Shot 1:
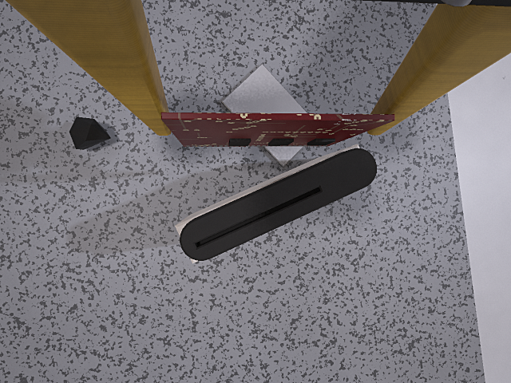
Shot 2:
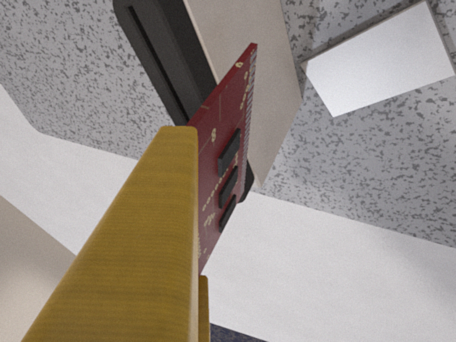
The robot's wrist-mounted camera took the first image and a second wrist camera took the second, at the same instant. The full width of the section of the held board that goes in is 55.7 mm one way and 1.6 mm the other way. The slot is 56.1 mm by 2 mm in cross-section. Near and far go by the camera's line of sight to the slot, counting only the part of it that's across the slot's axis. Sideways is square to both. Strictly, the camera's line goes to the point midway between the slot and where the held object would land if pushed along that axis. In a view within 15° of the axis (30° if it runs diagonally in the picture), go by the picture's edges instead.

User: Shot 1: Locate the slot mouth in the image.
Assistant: [259, 216]
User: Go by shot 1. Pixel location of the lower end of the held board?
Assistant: [257, 144]
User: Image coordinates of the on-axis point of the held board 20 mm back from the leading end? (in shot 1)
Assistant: [265, 136]
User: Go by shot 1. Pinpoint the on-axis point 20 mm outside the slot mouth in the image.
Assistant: [265, 221]
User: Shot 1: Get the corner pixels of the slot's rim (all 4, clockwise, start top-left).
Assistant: [195, 243], [318, 187], [320, 191], [197, 247]
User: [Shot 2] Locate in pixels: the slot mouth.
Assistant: [174, 95]
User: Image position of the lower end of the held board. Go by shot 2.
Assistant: [246, 134]
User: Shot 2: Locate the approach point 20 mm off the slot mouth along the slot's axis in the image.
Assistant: [139, 134]
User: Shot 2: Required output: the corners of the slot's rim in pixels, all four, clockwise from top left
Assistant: [126, 9], [131, 7], [208, 158], [204, 157]
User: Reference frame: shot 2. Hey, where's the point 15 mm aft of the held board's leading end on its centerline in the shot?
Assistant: [224, 171]
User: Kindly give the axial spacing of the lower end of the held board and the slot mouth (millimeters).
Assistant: 7.3
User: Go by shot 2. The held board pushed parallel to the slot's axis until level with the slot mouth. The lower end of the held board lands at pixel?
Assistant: [255, 118]
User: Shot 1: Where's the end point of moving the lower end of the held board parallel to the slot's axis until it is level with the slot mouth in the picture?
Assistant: [256, 147]
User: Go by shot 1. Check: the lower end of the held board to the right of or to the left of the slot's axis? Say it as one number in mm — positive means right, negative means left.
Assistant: -1.2
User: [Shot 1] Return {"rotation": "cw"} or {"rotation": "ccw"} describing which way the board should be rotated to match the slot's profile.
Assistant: {"rotation": "ccw"}
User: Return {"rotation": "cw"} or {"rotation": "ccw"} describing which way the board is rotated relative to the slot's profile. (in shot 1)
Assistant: {"rotation": "cw"}
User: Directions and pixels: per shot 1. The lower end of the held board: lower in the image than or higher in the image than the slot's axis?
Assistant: higher
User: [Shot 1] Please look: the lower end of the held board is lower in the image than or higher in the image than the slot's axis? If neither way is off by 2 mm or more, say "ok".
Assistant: higher
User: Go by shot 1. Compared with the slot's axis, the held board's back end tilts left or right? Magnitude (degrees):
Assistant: 1° right
